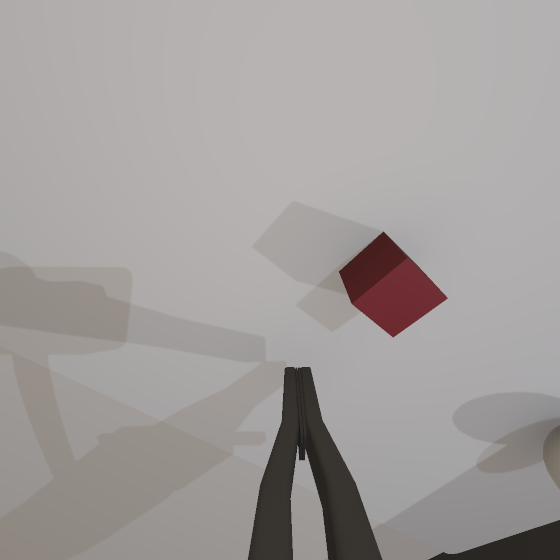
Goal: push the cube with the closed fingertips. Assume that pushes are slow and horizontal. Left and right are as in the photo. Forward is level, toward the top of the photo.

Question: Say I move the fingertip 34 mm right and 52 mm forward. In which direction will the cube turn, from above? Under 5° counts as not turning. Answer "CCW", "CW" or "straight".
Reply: straight

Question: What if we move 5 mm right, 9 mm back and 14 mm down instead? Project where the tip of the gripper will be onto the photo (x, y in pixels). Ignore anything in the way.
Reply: (304, 370)

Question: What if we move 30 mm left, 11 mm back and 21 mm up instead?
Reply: (234, 432)

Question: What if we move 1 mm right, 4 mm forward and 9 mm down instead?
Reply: (298, 361)

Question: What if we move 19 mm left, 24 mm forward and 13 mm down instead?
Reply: (259, 326)

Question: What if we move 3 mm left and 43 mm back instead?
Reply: (290, 430)
